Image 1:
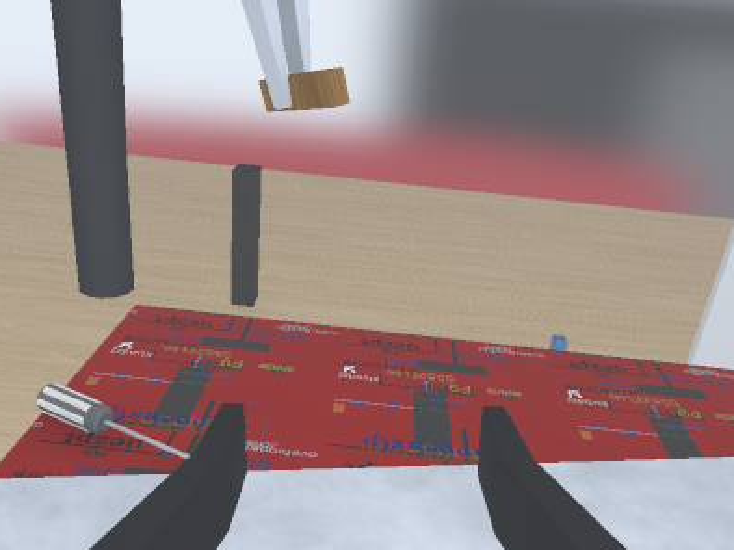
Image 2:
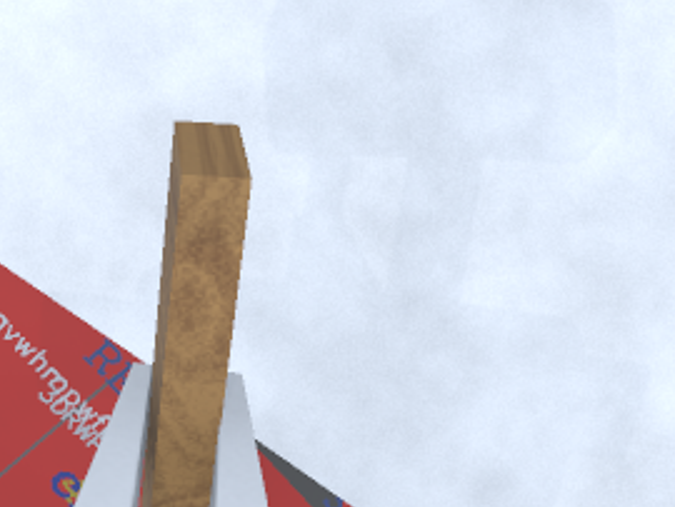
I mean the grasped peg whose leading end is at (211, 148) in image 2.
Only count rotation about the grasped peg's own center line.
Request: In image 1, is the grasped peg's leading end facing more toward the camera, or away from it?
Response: Toward

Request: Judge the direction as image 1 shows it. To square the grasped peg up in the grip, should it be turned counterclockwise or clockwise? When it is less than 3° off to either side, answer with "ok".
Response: Clockwise

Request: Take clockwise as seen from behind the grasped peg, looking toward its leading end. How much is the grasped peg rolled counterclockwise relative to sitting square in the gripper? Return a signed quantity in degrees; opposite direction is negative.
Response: -7

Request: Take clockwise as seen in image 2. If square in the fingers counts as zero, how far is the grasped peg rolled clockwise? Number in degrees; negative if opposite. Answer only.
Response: -7
